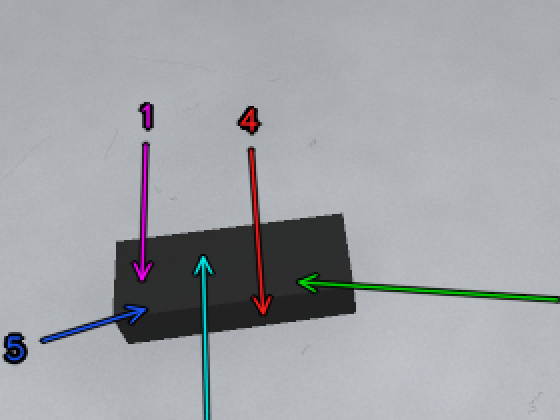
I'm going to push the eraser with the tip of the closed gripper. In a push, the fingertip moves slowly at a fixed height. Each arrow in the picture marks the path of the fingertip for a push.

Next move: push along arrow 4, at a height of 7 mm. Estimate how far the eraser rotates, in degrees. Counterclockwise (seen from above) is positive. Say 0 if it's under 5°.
-44

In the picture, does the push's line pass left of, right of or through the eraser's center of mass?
Right of it

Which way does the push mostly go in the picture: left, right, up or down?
down

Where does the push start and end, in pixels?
From (251, 149) to (263, 313)
